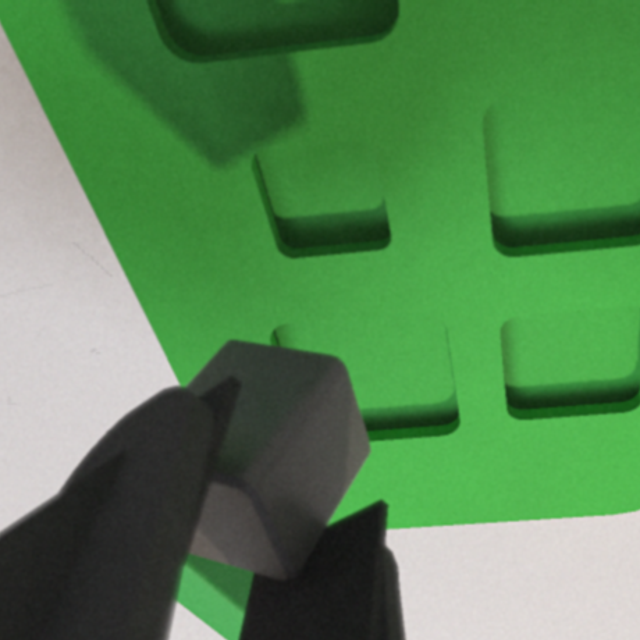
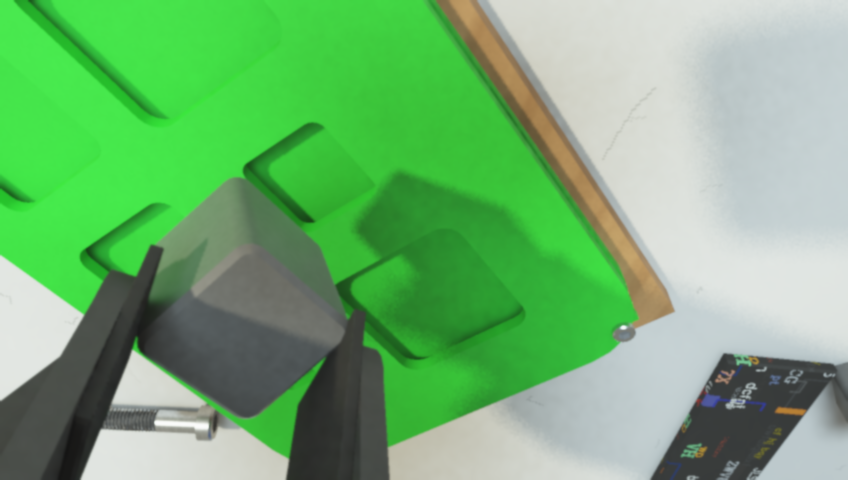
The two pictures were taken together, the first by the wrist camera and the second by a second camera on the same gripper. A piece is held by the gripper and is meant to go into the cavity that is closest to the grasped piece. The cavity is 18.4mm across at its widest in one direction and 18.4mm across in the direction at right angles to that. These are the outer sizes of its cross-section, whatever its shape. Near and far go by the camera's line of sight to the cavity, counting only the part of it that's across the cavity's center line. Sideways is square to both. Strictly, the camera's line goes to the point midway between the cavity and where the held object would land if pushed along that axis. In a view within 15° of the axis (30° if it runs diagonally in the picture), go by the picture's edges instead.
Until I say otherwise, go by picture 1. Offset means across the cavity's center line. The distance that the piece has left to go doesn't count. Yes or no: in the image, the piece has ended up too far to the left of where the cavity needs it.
No
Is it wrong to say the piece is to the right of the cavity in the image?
No
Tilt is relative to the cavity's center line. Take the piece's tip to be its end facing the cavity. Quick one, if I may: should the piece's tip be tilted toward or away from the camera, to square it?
Away
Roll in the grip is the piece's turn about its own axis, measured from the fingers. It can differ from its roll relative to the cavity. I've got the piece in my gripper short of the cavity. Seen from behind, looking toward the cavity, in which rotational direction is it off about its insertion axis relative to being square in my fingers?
Clockwise
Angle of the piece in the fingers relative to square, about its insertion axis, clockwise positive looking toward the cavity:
+27°
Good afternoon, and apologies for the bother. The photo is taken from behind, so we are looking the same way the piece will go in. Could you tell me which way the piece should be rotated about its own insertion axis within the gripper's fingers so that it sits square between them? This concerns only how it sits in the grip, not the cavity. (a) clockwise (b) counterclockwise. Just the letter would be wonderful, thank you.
b
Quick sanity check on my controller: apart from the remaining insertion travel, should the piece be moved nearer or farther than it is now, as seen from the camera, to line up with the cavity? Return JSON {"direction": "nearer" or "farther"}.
{"direction": "nearer"}
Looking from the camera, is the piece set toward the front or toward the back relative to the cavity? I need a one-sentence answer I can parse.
It is set toward the back.
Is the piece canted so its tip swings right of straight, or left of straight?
Right
